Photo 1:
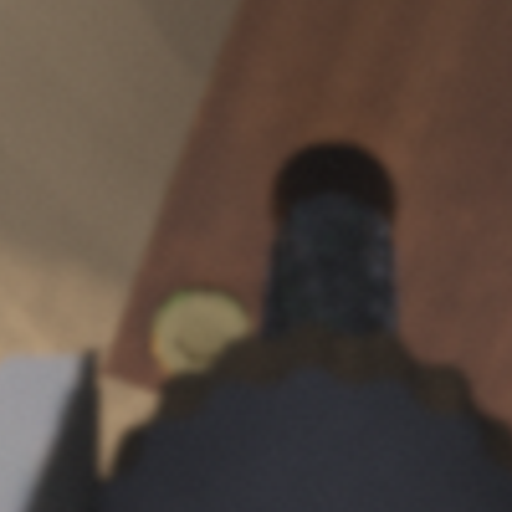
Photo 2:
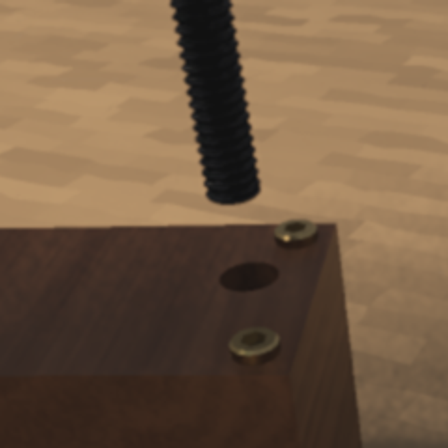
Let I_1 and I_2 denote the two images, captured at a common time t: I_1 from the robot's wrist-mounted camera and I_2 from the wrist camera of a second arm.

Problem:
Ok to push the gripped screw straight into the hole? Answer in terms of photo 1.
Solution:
Yes. It's lined up and straight, so push it straight in.
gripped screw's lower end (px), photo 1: (332, 253)
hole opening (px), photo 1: (333, 203)
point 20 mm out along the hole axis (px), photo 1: (329, 281)
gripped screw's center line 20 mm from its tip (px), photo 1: (328, 346)
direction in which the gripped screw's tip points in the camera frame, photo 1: [0.00, -0.14, 0.99]
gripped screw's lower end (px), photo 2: (234, 194)
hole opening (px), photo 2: (249, 276)
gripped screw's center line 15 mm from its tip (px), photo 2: (215, 88)
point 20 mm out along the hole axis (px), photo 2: (226, 146)
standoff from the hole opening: 13.1 mm
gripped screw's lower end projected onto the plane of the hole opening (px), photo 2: (248, 276)
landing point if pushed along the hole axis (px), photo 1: (334, 205)

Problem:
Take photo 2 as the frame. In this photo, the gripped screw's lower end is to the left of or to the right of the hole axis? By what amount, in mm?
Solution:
0.1 mm left
